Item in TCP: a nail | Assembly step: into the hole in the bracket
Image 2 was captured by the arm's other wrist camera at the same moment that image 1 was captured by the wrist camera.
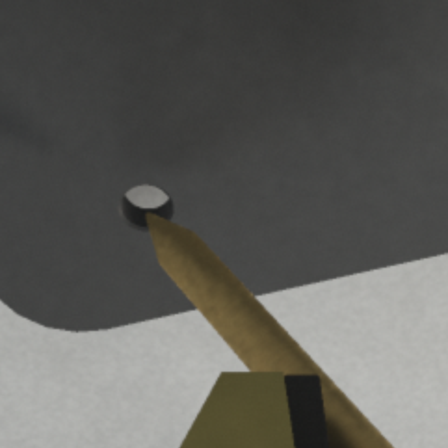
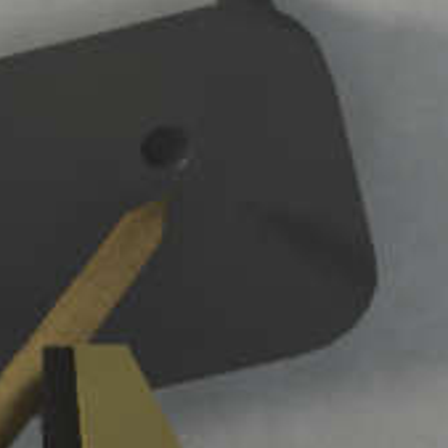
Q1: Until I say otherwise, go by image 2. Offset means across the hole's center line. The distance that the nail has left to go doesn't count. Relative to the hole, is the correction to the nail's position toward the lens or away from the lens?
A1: Toward the lens
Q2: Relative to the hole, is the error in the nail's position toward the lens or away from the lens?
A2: Away from the lens
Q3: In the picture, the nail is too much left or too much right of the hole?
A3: Too much left
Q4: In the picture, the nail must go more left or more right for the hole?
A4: More right
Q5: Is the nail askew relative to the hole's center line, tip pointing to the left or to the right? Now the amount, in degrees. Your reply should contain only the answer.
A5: 27 degrees right
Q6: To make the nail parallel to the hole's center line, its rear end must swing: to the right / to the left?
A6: right
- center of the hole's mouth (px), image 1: [146, 208]
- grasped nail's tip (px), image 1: [148, 215]
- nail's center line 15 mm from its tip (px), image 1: [239, 318]
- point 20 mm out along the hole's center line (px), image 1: [131, 363]
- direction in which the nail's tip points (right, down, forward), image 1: [-0.47, -0.42, 0.78]
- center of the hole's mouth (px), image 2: [166, 149]
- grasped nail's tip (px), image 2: [165, 199]
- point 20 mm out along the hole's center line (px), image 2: [194, 286]
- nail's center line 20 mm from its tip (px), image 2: [68, 327]
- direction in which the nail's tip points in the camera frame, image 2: [0.46, -0.34, 0.82]
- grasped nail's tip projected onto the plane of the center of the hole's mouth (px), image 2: [160, 170]
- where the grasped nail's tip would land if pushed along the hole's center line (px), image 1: [151, 185]
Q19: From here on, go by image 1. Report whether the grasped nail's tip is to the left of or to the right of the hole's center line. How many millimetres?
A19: 0.3 mm right
